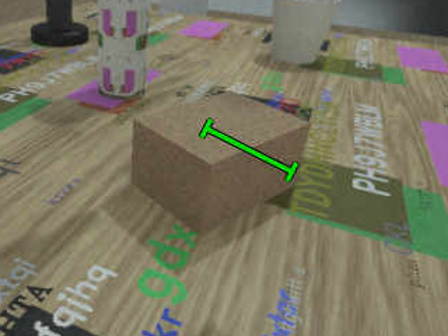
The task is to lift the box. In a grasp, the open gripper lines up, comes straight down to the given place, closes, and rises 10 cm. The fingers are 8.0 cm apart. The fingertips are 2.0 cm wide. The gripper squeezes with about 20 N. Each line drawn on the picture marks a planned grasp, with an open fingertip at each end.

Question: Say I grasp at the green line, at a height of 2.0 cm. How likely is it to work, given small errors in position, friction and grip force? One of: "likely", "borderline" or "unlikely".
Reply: likely
